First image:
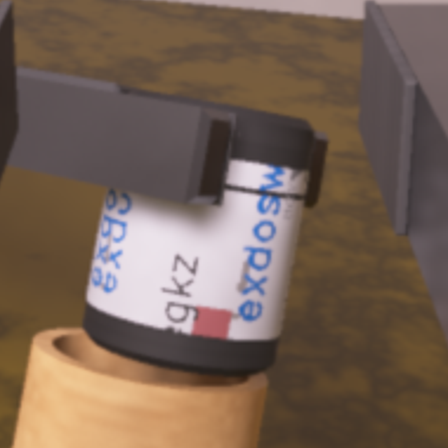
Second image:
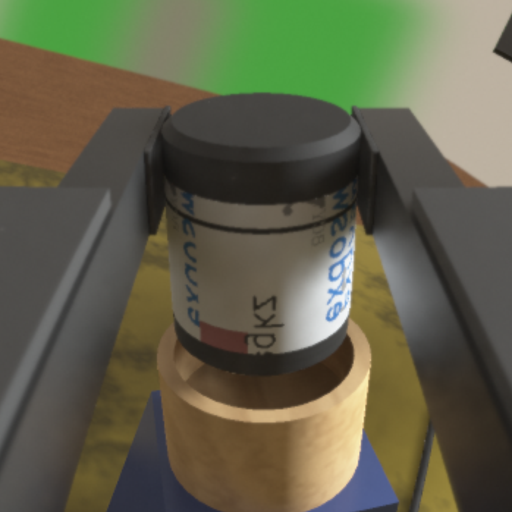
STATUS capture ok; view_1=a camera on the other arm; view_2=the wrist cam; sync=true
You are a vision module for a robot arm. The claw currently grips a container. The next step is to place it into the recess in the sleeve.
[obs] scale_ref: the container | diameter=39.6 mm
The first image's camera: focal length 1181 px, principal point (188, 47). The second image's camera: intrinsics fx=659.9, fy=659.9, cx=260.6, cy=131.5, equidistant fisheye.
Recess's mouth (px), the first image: (150, 358)
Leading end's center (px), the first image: (177, 352)
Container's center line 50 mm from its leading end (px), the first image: (220, 107)
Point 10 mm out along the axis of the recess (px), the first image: (159, 309)
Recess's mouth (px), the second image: (264, 349)
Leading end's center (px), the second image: (261, 327)
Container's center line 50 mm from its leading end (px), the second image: (261, 119)
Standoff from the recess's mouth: 2.5 mm
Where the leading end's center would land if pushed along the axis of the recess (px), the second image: (261, 335)
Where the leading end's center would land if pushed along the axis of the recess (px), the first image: (174, 364)

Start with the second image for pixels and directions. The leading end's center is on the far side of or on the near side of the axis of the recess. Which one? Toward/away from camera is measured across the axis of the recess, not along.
Far side

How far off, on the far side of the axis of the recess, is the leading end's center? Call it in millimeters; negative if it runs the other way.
5.2

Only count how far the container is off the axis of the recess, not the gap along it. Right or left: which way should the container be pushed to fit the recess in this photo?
It should be pushed to the right.
